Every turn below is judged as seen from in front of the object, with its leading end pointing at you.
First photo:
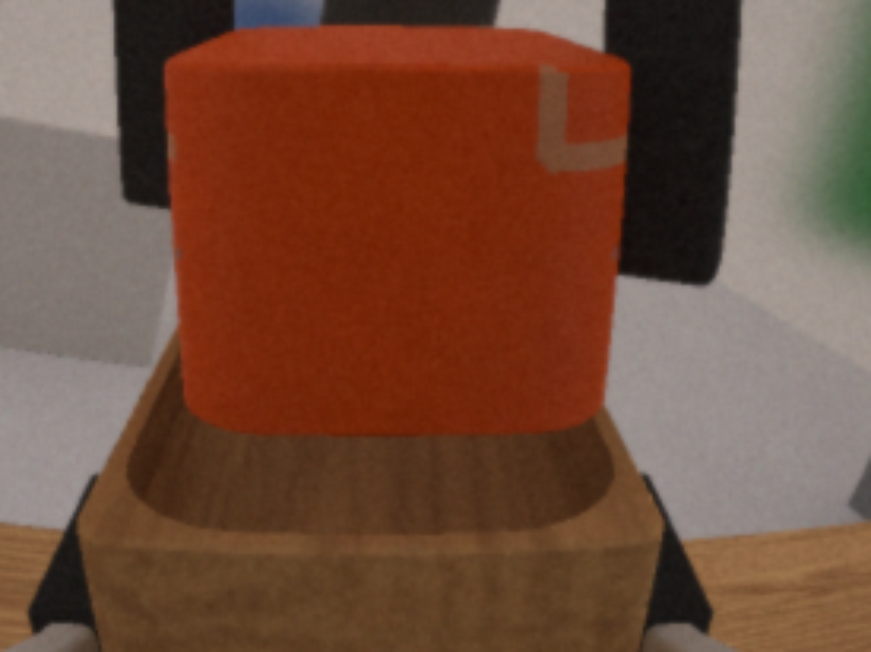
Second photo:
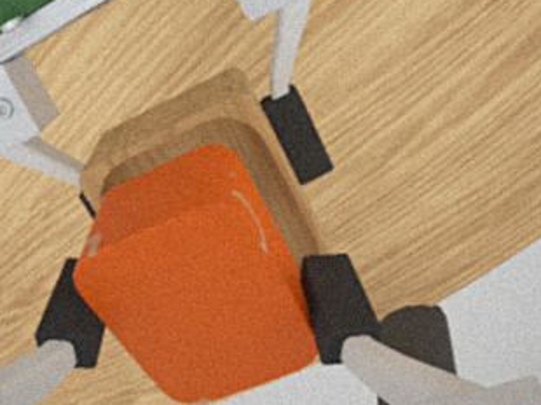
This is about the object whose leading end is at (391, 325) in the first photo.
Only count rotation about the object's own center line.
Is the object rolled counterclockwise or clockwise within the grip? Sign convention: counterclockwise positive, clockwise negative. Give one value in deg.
-27
